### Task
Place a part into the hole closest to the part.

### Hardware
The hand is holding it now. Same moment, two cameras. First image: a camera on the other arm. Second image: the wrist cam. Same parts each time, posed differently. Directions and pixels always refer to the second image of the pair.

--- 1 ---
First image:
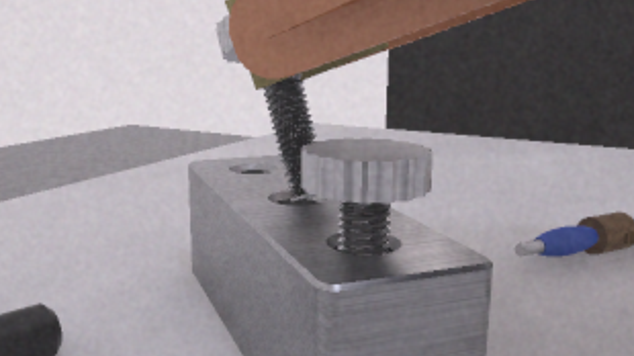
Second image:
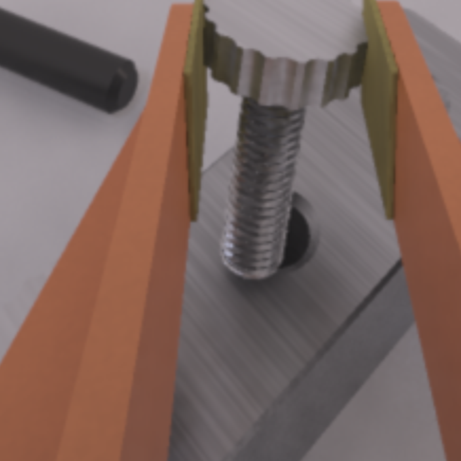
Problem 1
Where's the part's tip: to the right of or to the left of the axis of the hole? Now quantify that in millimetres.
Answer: left, 4 mm
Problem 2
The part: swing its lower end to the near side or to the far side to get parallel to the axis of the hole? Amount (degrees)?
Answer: far side, 19 degrees
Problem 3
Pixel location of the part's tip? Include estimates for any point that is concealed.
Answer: (250, 255)
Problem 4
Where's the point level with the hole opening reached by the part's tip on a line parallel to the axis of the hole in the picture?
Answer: (250, 260)

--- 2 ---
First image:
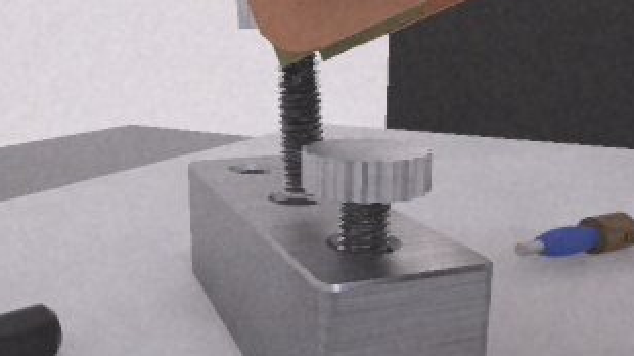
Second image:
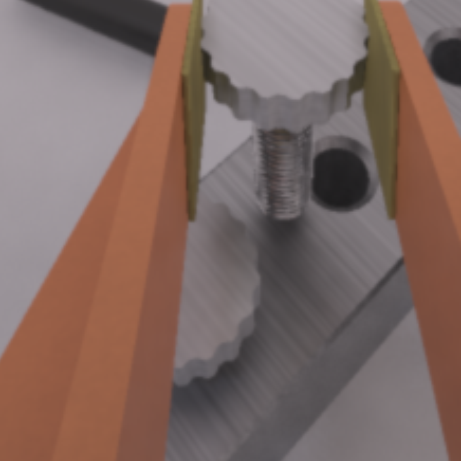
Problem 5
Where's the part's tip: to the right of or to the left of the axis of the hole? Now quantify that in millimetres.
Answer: left, 10 mm
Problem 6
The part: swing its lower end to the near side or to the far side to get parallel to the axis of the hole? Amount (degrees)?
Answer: far side, 4 degrees
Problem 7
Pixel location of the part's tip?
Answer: (282, 193)
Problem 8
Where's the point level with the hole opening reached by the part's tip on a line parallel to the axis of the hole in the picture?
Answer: (282, 205)

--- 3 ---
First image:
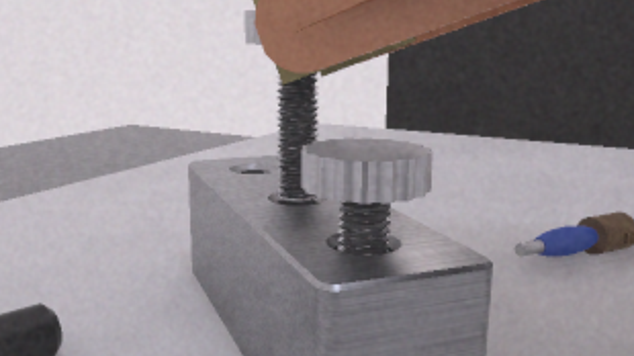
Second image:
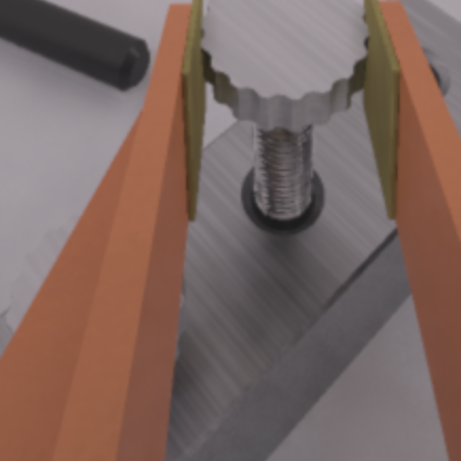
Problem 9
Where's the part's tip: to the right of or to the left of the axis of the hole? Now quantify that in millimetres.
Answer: 0 mm
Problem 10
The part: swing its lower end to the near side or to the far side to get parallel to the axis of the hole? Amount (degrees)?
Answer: 0 degrees
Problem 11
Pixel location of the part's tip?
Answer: (282, 193)
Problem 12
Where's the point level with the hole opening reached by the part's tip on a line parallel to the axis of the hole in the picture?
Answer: (282, 193)
